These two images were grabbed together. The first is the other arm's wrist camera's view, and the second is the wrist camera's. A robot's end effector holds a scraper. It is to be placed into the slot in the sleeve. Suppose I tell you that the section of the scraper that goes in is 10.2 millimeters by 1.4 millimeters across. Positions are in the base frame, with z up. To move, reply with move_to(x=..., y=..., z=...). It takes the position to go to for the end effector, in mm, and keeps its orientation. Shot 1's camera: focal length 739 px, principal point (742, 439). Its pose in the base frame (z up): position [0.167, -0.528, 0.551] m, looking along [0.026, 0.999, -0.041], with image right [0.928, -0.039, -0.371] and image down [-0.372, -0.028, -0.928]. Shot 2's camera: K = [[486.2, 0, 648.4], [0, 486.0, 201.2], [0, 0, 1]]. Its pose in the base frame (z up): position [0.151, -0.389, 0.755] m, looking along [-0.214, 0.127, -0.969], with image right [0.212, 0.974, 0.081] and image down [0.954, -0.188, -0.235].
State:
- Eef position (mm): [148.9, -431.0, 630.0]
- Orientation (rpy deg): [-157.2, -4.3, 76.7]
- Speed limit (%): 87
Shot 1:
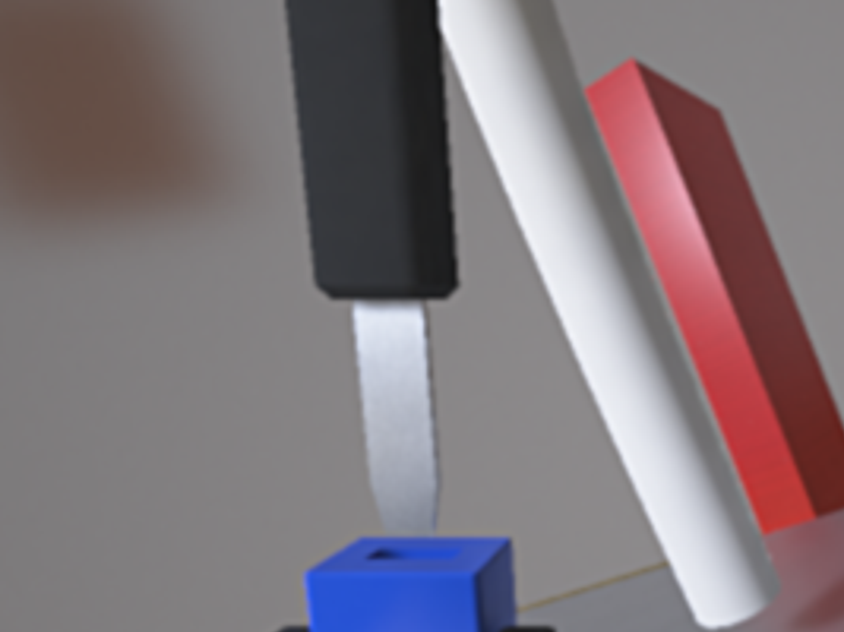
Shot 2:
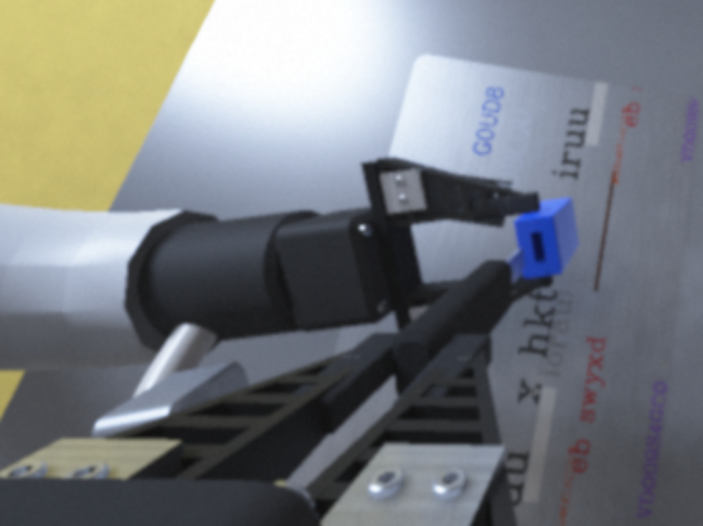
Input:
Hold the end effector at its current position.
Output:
move_to(x=148.9, y=-431.0, z=630.0)
